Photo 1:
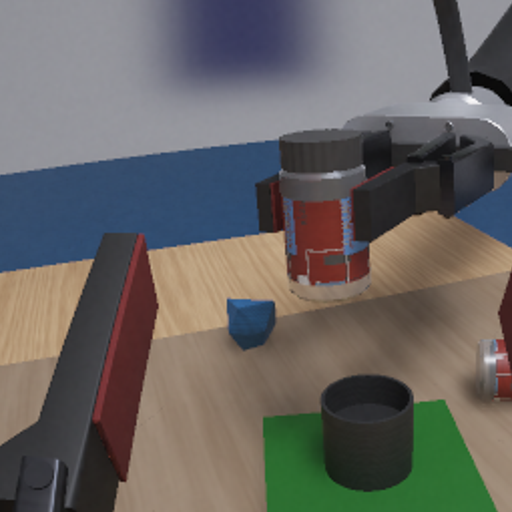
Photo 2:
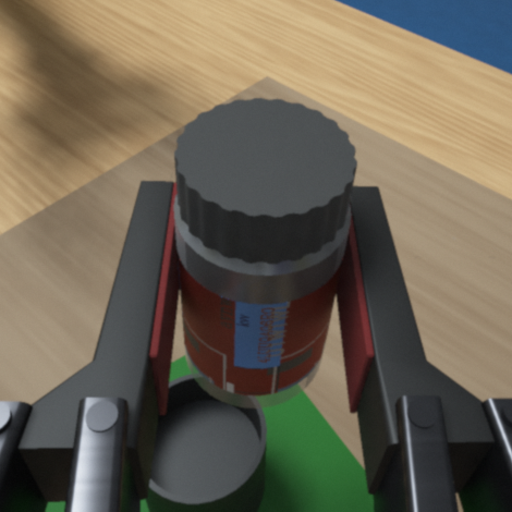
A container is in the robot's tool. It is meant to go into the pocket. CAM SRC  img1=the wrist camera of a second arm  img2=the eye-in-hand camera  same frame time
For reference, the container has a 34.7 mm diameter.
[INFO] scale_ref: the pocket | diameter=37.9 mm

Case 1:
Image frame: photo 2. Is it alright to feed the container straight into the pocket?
Not yet. Shift the container 16 mm left and 3 mm away from the camera. Then slide it straight in.
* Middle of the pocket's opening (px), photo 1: (366, 397)
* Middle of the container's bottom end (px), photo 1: (329, 288)
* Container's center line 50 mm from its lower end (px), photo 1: (322, 172)
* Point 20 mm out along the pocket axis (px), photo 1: (365, 358)
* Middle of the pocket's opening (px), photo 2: (200, 432)
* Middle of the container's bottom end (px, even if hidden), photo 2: (254, 346)
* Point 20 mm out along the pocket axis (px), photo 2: (196, 400)
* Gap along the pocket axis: 49 mm
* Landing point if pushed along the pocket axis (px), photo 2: (254, 435)
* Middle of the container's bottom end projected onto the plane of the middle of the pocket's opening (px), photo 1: (334, 388)

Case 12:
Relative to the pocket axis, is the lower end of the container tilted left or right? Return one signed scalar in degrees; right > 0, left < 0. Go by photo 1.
1

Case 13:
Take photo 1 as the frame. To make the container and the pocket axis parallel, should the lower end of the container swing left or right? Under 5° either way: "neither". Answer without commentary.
neither

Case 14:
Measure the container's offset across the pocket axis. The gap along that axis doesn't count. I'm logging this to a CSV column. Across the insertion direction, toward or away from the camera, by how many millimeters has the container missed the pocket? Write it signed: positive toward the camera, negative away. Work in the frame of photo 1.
-9
